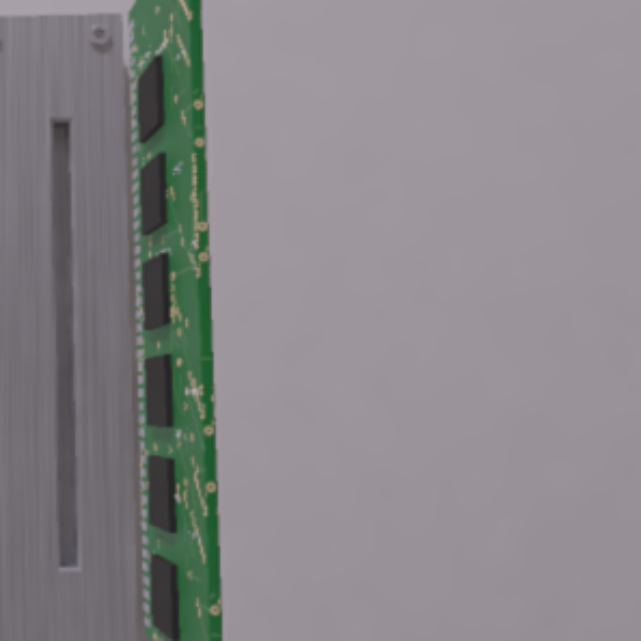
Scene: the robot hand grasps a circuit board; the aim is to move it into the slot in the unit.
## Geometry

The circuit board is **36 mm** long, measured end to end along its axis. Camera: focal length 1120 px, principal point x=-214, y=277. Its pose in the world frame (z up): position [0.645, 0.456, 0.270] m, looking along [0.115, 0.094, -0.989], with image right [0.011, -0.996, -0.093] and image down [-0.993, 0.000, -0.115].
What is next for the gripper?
It's lined up and straight, so slide it straight in.
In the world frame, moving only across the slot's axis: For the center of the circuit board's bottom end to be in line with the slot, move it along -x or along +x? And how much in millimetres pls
0.4 mm +x
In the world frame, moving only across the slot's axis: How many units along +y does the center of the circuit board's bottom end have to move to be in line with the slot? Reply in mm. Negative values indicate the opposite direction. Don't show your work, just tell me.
0.4
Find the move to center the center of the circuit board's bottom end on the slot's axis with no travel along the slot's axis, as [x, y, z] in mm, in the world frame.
[0.4, 0.4, 0.0]
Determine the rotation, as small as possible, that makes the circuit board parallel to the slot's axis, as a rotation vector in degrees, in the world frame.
[0, 0, 0]
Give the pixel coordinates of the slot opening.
x=65, y=339
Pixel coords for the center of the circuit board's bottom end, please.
x=141, y=313
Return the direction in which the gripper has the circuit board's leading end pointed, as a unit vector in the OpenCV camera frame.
[0.10, 0.12, 0.99]
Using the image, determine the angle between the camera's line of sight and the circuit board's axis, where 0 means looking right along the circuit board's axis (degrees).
13
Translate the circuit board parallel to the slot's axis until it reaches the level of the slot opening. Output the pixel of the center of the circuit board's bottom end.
x=67, y=341
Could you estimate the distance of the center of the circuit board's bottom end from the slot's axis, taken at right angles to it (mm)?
0.6
